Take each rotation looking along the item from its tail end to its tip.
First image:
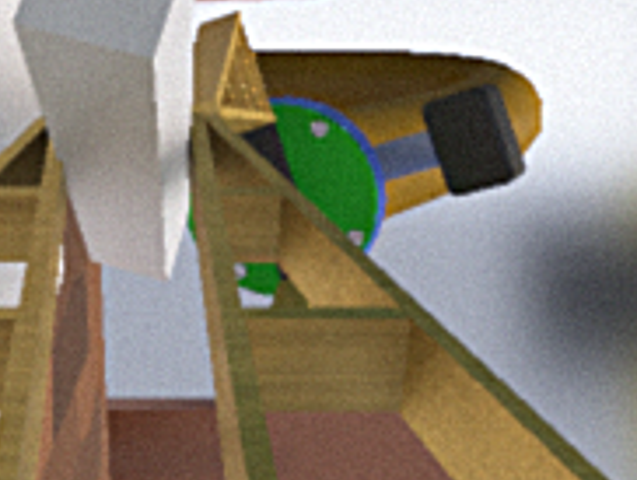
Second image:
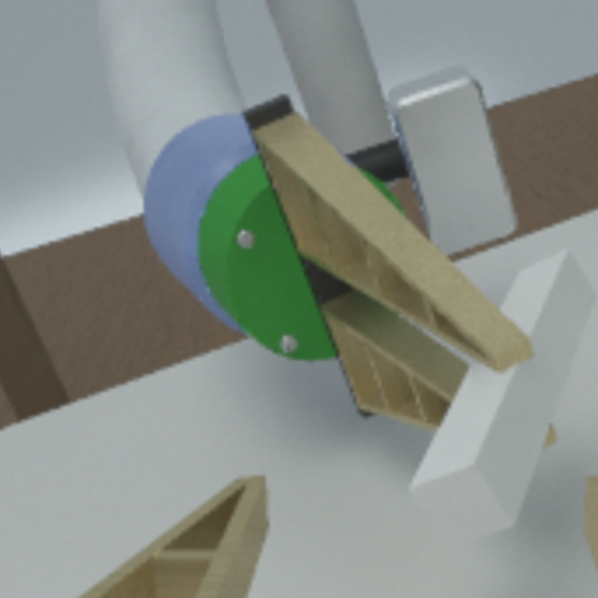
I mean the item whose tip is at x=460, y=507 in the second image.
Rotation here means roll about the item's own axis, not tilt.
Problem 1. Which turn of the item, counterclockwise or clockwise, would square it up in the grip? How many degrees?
Counterclockwise, 17 deg
